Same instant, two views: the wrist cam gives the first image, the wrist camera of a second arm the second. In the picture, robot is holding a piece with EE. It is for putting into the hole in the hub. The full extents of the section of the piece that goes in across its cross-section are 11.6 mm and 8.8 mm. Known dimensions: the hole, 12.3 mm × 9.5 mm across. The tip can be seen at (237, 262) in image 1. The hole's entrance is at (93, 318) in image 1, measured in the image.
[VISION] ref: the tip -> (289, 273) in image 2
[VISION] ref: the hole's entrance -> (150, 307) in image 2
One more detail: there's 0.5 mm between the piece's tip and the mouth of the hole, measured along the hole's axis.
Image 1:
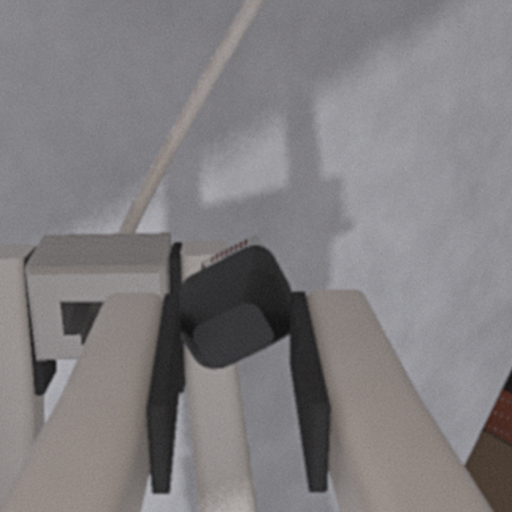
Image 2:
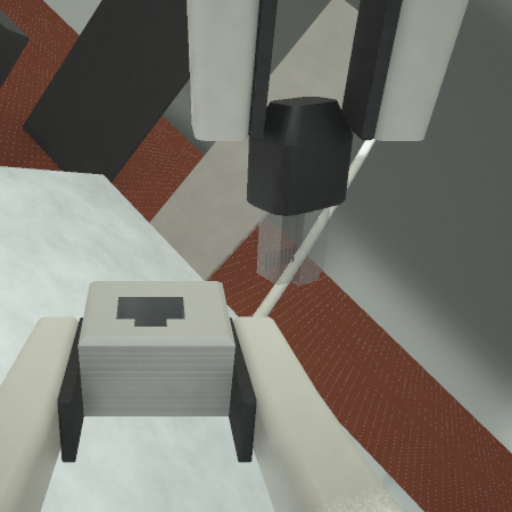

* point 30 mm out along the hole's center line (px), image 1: (63, 408)
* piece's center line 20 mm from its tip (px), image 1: (235, 301)
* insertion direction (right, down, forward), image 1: [0.01, -0.38, 0.92]
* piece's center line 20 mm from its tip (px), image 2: (297, 176)
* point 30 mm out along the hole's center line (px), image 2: (150, 148)
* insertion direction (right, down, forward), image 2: [0.00, 0.86, 0.51]
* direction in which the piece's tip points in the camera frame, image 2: [0.04, 0.90, 0.42]
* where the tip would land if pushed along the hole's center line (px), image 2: (289, 275)
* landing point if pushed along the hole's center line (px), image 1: (237, 261)
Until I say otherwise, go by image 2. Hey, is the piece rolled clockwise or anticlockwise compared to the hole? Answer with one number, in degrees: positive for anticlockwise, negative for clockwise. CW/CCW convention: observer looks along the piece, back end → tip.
28
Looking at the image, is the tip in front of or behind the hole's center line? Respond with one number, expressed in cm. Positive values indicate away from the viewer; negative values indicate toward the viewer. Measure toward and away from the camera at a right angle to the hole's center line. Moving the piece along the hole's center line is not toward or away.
1.56
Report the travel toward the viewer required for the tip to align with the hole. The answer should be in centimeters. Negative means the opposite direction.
1.56
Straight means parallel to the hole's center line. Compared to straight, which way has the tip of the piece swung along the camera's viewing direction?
Toward the camera
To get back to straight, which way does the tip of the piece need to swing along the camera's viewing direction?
Away from the camera
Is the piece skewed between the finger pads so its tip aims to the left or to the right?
right
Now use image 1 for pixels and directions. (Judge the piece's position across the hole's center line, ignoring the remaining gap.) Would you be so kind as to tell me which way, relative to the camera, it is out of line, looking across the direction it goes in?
Toward the camera
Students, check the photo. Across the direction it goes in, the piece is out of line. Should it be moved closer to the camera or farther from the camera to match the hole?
Farther
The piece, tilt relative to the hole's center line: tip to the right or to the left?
right
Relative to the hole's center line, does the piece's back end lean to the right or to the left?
left
